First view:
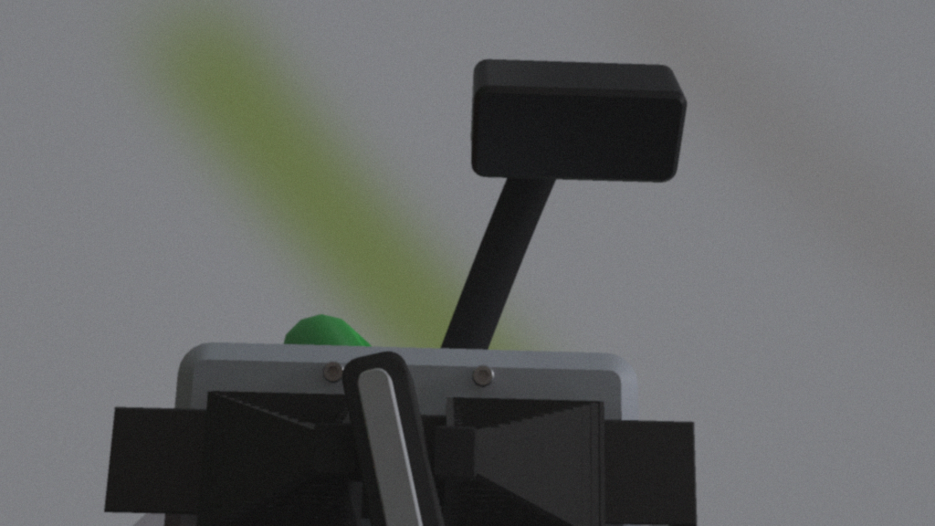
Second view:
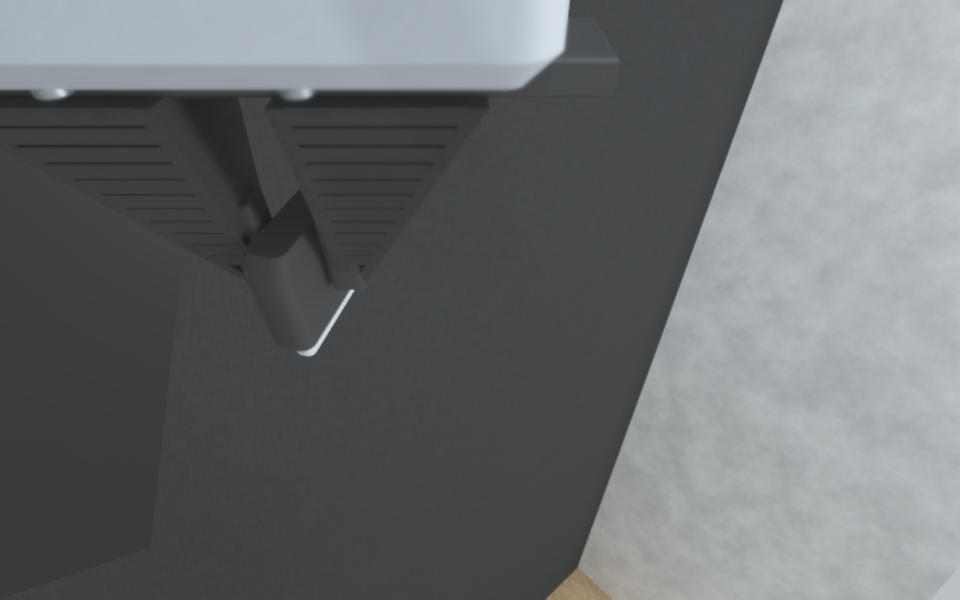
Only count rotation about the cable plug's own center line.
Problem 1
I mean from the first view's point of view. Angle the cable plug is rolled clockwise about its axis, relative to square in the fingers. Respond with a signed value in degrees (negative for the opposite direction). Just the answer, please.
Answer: -14

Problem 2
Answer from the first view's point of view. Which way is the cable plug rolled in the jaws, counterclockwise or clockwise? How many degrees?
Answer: 14 degrees counterclockwise

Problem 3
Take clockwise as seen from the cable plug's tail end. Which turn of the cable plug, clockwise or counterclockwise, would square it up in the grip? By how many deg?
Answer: 14 degrees counterclockwise
